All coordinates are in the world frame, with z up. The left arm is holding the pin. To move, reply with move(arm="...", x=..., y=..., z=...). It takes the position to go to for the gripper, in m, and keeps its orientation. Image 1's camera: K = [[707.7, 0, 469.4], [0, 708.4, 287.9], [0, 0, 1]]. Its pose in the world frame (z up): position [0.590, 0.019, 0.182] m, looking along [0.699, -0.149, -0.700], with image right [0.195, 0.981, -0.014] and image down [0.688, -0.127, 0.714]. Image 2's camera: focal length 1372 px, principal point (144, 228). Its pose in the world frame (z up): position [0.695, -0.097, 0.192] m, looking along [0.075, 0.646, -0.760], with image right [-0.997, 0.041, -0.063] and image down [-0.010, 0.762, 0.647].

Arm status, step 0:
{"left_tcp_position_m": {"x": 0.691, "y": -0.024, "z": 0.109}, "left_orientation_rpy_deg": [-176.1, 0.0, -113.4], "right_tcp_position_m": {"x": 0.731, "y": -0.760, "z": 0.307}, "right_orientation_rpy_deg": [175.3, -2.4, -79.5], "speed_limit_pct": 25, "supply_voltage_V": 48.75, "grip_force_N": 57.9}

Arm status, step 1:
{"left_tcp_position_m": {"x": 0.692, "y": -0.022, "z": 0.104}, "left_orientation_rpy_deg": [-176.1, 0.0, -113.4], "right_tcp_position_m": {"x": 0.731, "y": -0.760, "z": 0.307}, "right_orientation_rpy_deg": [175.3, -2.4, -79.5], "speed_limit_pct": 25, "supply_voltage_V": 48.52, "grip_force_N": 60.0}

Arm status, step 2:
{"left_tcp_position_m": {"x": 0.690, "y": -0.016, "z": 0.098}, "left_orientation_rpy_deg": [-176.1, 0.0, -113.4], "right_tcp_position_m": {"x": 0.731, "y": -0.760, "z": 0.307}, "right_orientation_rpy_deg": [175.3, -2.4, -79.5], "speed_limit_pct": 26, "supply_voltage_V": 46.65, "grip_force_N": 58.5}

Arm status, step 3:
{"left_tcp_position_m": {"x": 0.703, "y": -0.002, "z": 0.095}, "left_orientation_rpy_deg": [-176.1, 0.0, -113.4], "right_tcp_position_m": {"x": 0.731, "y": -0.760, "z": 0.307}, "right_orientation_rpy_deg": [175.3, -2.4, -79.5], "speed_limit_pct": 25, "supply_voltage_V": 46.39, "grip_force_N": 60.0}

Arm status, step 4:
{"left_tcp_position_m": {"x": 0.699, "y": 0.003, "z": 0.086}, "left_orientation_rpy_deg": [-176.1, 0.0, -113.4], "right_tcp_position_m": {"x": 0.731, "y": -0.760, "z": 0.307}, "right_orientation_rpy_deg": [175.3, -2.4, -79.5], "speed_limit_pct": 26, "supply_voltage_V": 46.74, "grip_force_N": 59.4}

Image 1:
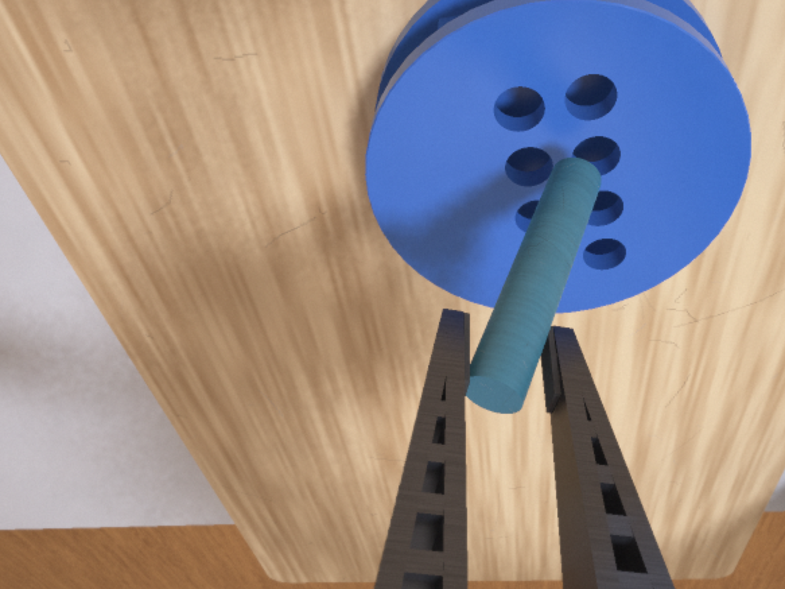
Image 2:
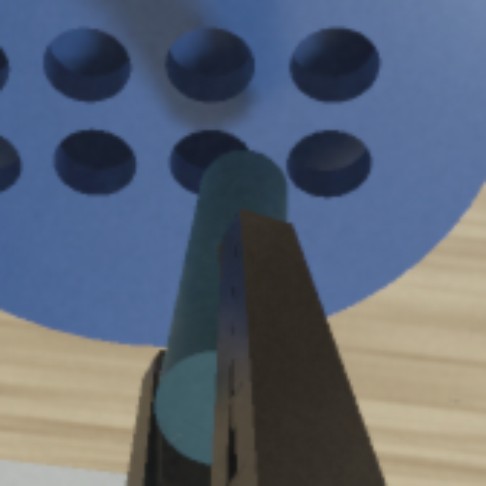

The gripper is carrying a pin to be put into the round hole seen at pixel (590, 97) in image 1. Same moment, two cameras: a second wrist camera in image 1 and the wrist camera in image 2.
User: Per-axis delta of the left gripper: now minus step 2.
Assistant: {"x": 0.009, "y": 0.019, "z": -0.012}
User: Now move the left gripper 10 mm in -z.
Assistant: move(arm="left", x=0.699, y=0.003, z=0.076)
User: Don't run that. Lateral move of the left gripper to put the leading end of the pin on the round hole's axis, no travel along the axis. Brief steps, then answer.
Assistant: Now at {"x": 0.699, "y": 0.003, "z": 0.086}
Move by {"x": -0.012, "y": 0.006, "z": 0.000}
x: 0.699 - 0.012 = 0.687
y: 0.003 + 0.006 = 0.009
z: 0.086 + 0.000 = 0.086
So: move(arm="left", x=0.687, y=0.009, z=0.086)
